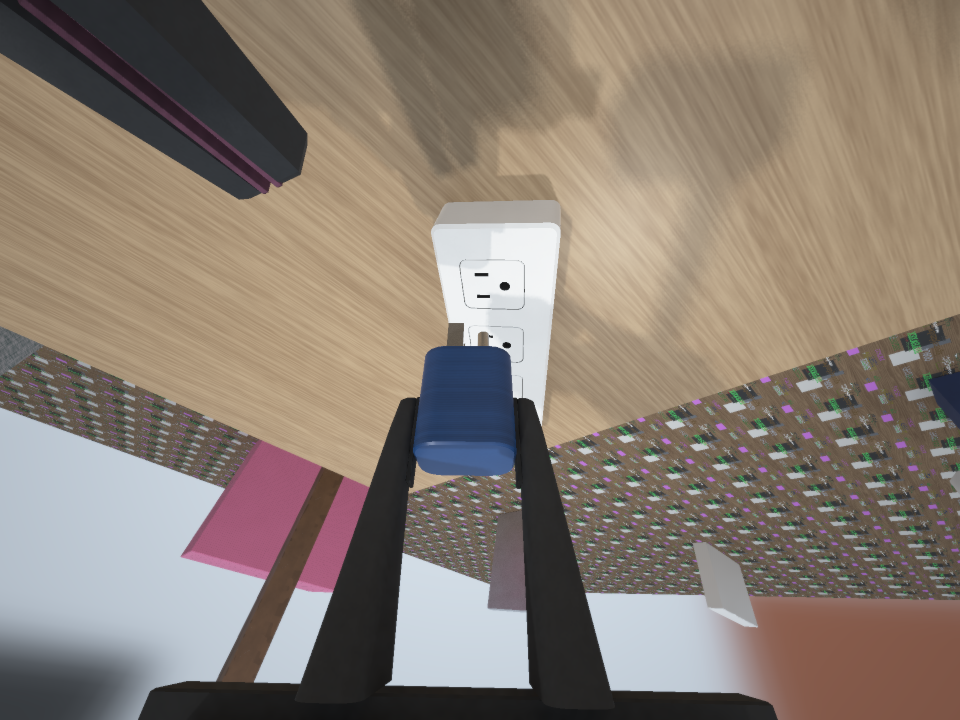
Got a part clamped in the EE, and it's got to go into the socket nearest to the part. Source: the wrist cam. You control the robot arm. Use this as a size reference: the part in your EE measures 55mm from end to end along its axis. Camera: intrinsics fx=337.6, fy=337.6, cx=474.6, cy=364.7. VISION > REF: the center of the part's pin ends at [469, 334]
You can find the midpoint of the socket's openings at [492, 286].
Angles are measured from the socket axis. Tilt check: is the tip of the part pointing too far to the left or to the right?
left
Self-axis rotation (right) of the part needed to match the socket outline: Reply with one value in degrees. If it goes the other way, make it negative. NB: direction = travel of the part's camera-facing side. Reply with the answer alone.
-5
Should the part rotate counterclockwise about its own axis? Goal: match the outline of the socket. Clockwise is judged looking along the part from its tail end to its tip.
yes
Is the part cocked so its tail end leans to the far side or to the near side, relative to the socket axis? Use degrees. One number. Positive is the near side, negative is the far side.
-3
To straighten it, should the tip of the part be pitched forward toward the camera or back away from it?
The tip should be pitched back away from the camera.
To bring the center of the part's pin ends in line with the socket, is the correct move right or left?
right
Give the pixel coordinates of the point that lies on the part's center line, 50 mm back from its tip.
[465, 446]
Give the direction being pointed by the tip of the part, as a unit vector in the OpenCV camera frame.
[0.01, -0.80, 0.60]
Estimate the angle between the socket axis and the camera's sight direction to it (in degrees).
36 deg
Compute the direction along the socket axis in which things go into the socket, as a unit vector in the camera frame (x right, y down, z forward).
[0.17, -0.74, 0.65]
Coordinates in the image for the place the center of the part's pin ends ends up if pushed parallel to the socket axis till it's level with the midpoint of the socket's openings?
[482, 284]
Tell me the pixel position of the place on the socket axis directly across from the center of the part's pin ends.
[481, 336]
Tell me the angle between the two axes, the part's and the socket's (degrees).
10 deg
